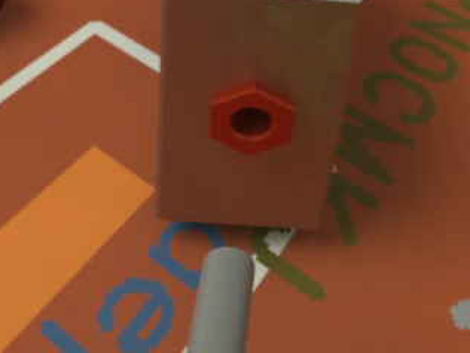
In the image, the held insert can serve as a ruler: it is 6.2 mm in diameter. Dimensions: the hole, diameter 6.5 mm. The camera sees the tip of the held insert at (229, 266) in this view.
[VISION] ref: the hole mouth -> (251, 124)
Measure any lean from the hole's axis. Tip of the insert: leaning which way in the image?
Right
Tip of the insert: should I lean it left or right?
Left.
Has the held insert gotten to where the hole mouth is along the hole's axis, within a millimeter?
No
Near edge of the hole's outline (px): (252, 109)
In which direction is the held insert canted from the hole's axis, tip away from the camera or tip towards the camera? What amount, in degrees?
6° away
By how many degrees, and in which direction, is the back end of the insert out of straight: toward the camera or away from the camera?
6°, toward the camera
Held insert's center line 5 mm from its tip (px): (222, 307)
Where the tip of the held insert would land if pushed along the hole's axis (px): (245, 83)
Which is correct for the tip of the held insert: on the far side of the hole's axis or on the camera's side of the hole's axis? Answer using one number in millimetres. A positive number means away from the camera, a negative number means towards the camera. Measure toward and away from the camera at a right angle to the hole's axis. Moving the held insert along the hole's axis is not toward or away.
-8.7
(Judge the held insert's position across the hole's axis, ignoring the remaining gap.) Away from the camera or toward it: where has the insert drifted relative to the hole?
Toward it
